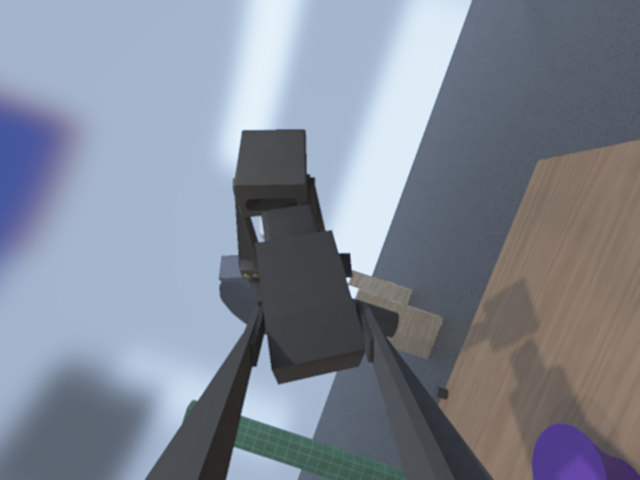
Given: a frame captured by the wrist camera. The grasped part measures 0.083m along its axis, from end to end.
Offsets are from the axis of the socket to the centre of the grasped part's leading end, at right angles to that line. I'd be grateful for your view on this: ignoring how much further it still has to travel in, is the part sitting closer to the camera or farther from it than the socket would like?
closer
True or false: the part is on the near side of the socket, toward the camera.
True
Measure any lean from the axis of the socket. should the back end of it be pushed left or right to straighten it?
left
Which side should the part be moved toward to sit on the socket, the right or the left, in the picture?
left
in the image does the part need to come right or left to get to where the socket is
left
